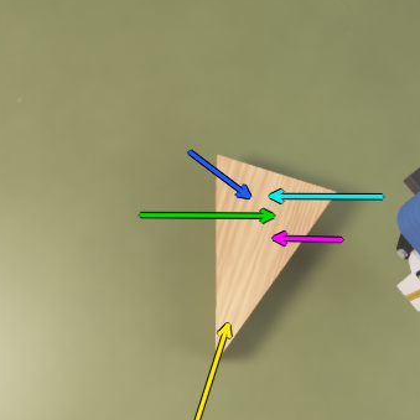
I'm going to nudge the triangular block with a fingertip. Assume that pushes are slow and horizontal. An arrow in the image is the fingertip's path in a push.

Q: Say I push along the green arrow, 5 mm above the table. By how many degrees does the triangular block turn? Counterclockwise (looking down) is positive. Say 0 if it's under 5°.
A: -47
